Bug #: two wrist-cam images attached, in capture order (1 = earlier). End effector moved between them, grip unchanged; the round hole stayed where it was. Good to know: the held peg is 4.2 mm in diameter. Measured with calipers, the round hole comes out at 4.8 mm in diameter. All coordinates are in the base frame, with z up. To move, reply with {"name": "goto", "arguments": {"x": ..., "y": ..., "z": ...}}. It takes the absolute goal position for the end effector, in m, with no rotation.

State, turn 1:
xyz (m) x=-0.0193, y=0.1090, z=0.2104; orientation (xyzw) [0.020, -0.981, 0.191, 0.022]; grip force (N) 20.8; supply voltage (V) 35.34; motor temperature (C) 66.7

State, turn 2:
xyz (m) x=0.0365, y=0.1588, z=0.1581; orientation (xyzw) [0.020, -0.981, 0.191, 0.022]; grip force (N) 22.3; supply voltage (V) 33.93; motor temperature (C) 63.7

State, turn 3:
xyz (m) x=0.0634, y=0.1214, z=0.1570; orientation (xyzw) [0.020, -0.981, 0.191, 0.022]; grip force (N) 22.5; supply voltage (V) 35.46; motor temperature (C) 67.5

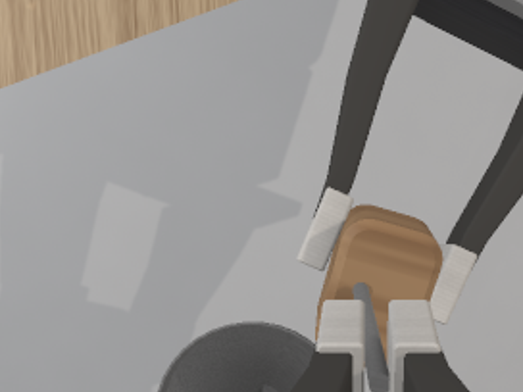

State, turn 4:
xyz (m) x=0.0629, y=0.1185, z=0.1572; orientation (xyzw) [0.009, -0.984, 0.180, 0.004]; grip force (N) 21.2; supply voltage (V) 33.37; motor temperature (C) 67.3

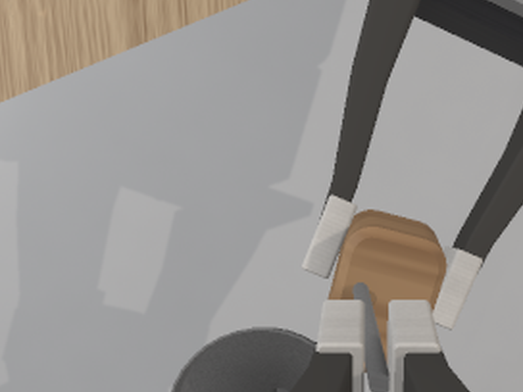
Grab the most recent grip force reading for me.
21.2 N

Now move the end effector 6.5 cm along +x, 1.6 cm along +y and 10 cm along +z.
{"name": "goto", "arguments": {"x": 0.1279, "y": 0.1345, "z": 0.2572}}
